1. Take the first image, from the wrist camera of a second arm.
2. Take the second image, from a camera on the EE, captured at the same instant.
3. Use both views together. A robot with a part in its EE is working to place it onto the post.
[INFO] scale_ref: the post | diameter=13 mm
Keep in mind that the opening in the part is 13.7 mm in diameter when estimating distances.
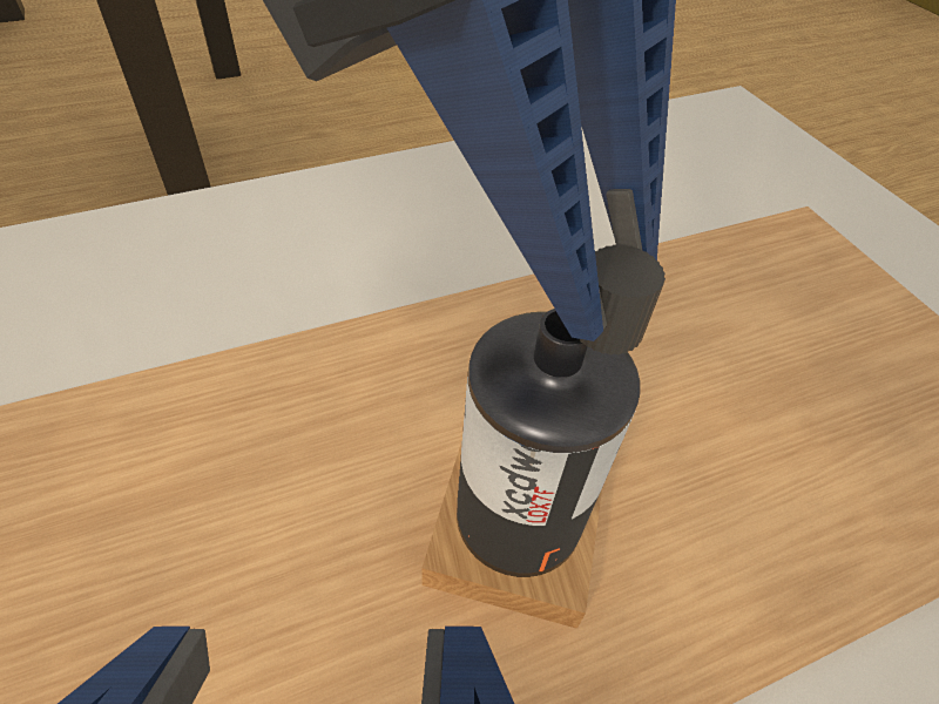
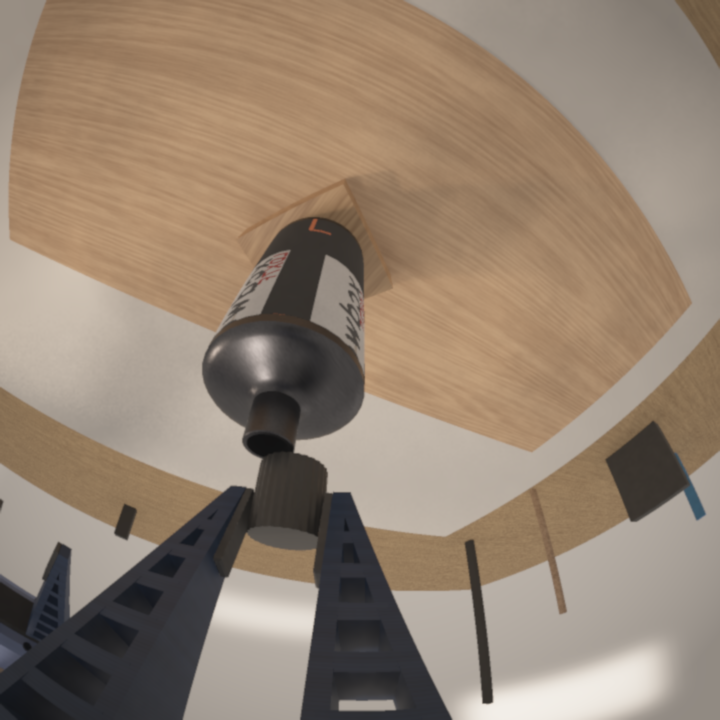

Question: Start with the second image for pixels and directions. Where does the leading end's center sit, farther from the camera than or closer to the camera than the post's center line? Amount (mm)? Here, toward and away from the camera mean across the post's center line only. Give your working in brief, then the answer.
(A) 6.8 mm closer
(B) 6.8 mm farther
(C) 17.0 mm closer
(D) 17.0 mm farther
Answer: The second image: leading end at (293, 470), post at (267, 447)
The first image: leading end at (607, 327), post at (566, 325)
Let g be the gap along the axis, d the offset away from the second image's camera, and s the offset to the right in the second image
s ≈ 7.3 mm
In the second image it looks 4.4 mm out along the axis: 0.85 g + 0.53 d - 0.03 s = 4.4
In the first image it looks 1.8 mm out along the axis: 0.7 g - 0.45 d + 0.55 s = 1.8
Solving: g = 1.2 mm, d = 6.8 mm
Answer: B
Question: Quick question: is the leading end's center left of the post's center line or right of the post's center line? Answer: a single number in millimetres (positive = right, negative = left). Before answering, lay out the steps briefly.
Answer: Leading end at (293, 470), post at (267, 447)
Gap along the axis ≈ 1.1 mm
Pushed straight on, it lands at (294, 466)
Its miss has a component of 29.4 px right
Scale that way ≈ 4.02 px/mm
Offset = 29.4 / 4.02 = 7.3 mm
Answer: 7.3
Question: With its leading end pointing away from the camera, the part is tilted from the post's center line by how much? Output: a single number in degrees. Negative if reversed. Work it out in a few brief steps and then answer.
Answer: If it were straight, the part would be seen about 61° from end-on
It's seen about 61° from end-on
Its tail end leans 61 - 61 = 0°
Answer: 0
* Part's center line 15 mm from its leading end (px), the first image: (621, 282)
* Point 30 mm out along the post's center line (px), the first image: (590, 228)
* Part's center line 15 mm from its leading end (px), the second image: (286, 524)
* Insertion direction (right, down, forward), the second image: [0.00, -0.65, 0.76]
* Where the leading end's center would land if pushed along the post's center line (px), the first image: (606, 330)
